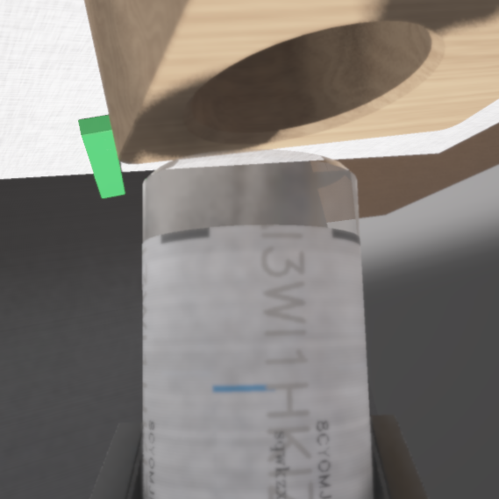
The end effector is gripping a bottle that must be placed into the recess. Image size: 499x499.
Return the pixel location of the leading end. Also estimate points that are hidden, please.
(249, 176)
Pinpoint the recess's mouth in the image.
(313, 93)
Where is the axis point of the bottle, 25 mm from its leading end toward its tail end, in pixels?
(253, 300)
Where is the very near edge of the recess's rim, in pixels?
(308, 38)
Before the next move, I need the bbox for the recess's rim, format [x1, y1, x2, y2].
[194, 27, 434, 140]
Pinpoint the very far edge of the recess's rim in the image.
(316, 130)
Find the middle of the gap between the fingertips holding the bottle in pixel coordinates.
(258, 462)
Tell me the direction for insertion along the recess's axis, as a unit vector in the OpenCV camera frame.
[-0.24, -0.96, 0.16]
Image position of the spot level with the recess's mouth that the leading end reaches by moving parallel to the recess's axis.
(235, 119)
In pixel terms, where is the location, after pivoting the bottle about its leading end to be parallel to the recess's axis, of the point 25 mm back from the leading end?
(279, 296)
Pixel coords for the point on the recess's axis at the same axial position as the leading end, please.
(329, 152)
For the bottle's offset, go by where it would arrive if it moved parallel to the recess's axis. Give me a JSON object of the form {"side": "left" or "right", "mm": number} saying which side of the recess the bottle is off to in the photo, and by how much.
{"side": "left", "mm": 16.5}
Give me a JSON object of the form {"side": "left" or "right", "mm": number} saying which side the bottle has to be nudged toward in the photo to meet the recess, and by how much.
{"side": "right", "mm": 16.5}
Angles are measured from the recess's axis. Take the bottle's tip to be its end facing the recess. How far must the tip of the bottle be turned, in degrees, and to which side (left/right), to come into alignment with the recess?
12.1 degrees, left
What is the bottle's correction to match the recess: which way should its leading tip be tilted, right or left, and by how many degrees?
Left, 12.1 degrees
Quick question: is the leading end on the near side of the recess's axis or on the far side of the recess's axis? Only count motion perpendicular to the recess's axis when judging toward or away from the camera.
Far side
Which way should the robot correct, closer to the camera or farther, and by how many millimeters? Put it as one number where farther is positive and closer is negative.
-2.5 mm
